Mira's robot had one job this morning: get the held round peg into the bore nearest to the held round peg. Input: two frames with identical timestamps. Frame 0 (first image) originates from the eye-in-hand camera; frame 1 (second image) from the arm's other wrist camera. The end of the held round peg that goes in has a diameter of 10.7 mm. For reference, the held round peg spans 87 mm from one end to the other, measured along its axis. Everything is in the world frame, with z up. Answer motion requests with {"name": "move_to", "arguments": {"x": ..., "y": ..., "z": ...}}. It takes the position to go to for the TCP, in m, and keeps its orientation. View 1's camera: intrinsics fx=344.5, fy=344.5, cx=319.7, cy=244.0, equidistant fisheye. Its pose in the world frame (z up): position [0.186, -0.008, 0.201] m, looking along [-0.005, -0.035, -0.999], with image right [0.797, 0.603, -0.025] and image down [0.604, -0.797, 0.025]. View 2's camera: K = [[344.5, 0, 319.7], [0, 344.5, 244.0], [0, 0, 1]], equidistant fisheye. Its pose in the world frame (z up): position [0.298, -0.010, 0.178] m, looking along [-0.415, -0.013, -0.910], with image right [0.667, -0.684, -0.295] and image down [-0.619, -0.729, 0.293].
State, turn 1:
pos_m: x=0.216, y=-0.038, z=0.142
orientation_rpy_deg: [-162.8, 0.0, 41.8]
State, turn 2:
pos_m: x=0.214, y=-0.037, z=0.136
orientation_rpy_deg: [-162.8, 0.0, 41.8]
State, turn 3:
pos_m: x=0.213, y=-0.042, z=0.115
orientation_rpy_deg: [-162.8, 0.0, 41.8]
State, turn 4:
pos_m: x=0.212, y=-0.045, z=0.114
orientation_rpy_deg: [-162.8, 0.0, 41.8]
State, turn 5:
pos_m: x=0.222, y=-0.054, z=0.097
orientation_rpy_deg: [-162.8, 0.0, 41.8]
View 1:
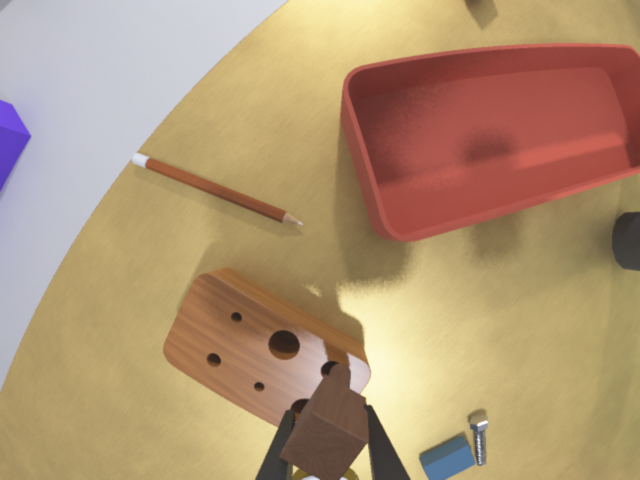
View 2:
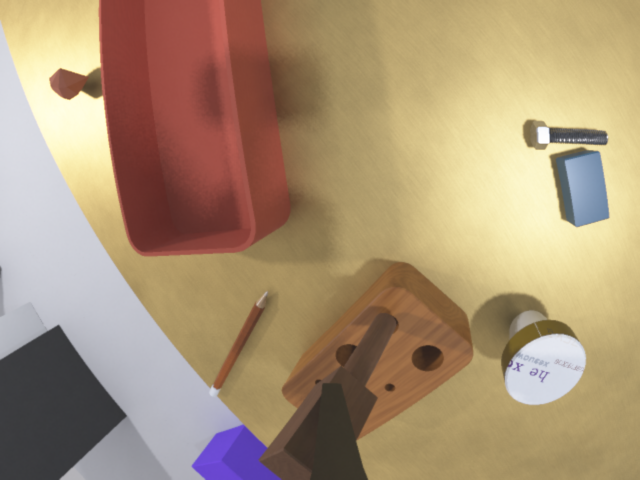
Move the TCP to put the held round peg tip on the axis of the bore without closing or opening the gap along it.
{"name": "move_to", "arguments": {"x": 0.219, "y": -0.057, "z": 0.097}}

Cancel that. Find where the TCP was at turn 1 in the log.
x=0.216, y=-0.038, z=0.142

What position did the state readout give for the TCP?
x=0.222, y=-0.054, z=0.097

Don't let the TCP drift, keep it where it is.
{"name": "move_to", "arguments": {"x": 0.222, "y": -0.054, "z": 0.097}}
